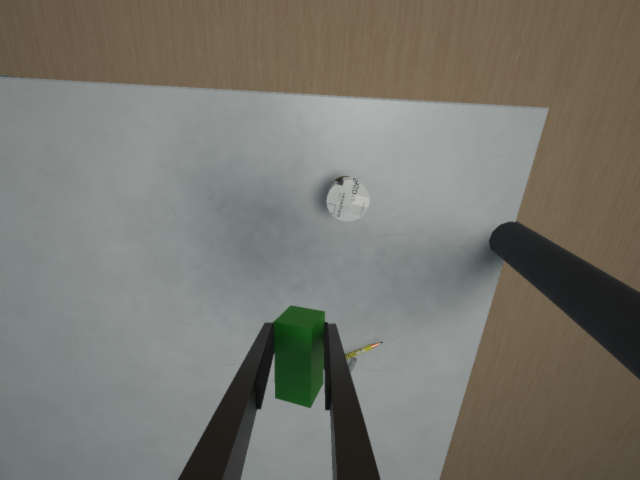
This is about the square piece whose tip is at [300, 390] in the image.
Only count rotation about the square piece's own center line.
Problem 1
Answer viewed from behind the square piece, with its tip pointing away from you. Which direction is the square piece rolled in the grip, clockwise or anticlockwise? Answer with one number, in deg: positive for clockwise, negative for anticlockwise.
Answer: 20

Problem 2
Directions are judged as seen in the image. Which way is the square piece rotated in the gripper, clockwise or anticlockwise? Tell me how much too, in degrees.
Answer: clockwise, 20 degrees
